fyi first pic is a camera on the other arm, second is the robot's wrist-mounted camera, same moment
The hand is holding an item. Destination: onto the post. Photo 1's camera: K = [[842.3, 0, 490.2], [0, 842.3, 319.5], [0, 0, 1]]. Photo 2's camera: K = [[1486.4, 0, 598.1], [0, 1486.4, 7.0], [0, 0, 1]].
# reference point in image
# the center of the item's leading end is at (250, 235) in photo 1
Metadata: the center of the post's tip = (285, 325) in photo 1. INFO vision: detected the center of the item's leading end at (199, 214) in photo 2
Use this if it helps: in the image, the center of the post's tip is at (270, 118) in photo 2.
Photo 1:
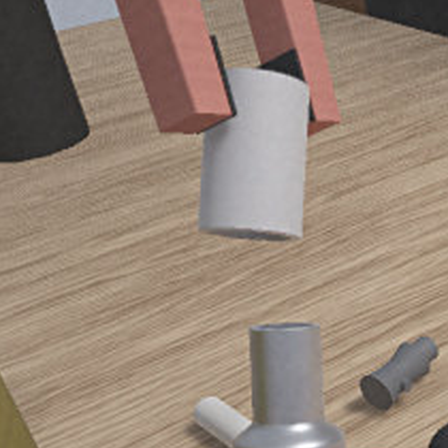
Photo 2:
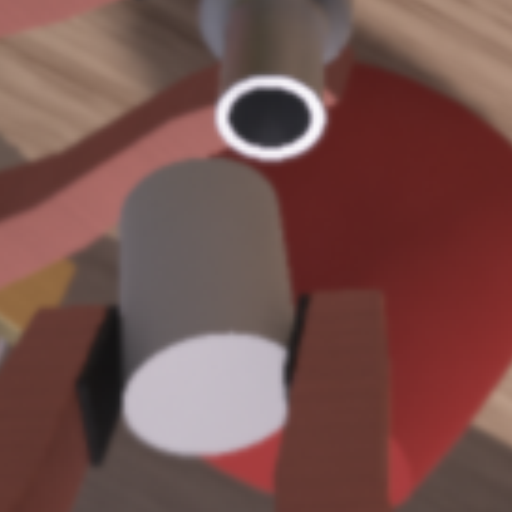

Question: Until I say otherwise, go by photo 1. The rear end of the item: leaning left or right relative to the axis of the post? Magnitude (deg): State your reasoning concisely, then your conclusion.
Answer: Leading end at (250, 235)
20 mm back along its center line: (256, 130)
If it were straight, that would be at (245, 128)
The difference has a component of 10.7 px right
At about 5.51 px/mm, that's 10.7 / 5.51 = 1.9 mm
Its rear end leans asin(1.9 / 20) = 5° that way, so its leading end points left
So: right, 5 degrees

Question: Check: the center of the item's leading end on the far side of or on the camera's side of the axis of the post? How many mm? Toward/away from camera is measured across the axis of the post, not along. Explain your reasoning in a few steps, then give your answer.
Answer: Photo 1: leading end at (250, 235), post at (285, 325)
Photo 2: leading end at (199, 214), post at (270, 118)
Let g be the gap along the axis, d the offset away from photo 1's camera, and s the offset to the right in photo 1
s ≈ -5.8 mm
In photo 1 it looks 17.3 mm out along the axis: 1.0 g + 0.09 d = 17.3
In photo 2 it looks 12.2 mm out along the axis: 0.64 g - 0.63 d + 0.45 s = 12.2
Solving: g = 17.8 mm, d = -5.4 mm
So: camera's side, 5.4 mm

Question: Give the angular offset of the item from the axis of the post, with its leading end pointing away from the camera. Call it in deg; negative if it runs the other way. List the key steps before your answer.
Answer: If it were straight, the item would be seen about 91° from end-on
It's seen about 96° from end-on
Its rear end leans 96 - 91 = 5° away from the camera, so its leading end points towards the camera
So: -5
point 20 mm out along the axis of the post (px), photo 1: (280, 224)
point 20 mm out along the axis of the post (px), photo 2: (264, 222)
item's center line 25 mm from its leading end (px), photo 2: (213, 368)
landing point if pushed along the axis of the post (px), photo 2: (209, 121)
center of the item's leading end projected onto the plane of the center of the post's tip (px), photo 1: (254, 329)
